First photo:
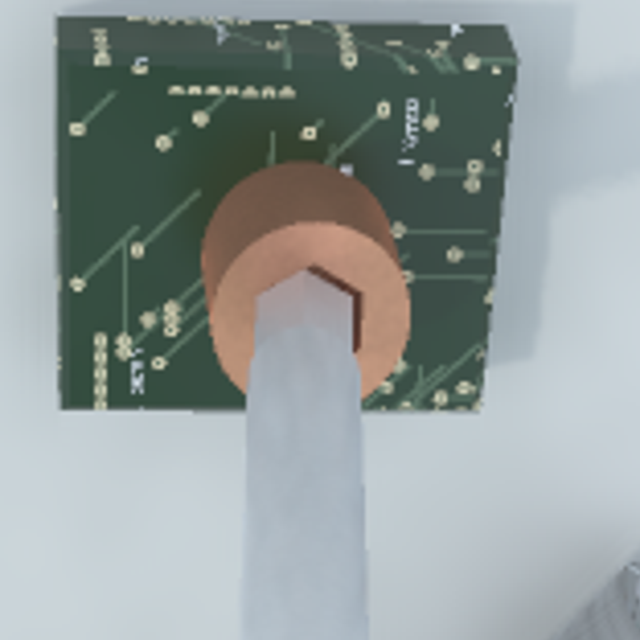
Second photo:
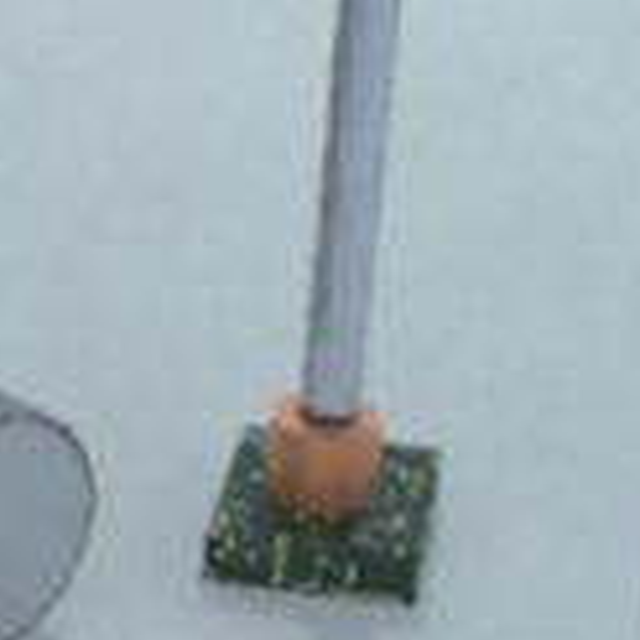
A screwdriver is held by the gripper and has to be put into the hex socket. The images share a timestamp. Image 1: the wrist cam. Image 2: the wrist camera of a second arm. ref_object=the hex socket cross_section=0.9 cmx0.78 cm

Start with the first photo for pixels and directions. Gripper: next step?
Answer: Swing the screwdriver's rear end 5.3 degrees right, pivoting on its tip. Roll it 3.2 degrees clockwise, as seen from its rear end. Shift the screwdriver 0.5 mm right. Then slide it straight in.

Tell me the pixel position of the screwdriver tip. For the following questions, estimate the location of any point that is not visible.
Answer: (303, 320)

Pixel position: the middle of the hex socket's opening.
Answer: (311, 321)

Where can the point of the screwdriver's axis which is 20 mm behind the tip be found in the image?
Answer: (304, 445)

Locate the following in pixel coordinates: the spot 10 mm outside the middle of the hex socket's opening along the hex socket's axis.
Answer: (324, 382)

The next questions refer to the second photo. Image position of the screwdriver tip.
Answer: (329, 410)

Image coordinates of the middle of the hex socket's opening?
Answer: (326, 414)

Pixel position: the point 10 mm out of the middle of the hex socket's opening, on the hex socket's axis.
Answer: (332, 346)

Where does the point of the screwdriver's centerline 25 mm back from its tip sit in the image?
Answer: (347, 230)

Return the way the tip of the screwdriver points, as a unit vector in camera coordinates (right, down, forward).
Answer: [-0.09, 0.94, 0.34]

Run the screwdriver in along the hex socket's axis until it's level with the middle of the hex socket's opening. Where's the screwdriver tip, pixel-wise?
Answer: (329, 413)

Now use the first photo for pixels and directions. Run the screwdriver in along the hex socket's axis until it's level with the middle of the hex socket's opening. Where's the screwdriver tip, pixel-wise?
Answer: (303, 317)

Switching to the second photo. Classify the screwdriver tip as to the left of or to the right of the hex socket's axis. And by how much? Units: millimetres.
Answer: 0.4 mm right
